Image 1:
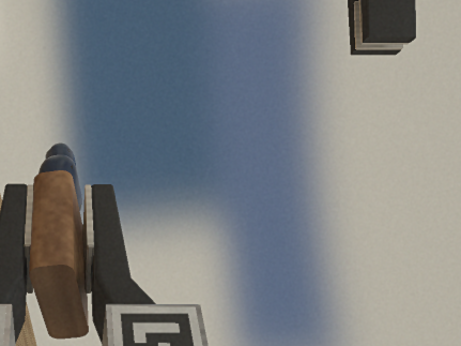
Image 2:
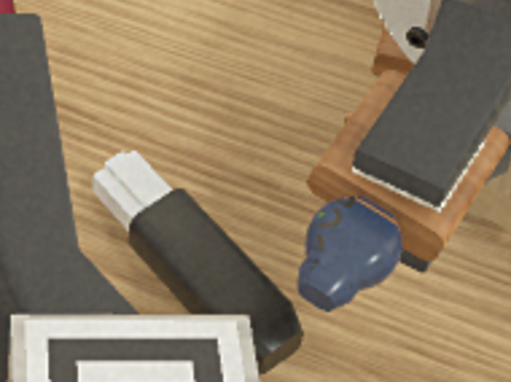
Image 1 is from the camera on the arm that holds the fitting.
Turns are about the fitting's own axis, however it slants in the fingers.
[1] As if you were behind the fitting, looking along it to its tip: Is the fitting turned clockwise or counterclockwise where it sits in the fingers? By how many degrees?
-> counterclockwise, 10°

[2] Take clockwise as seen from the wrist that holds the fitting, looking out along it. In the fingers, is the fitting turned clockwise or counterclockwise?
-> counterclockwise
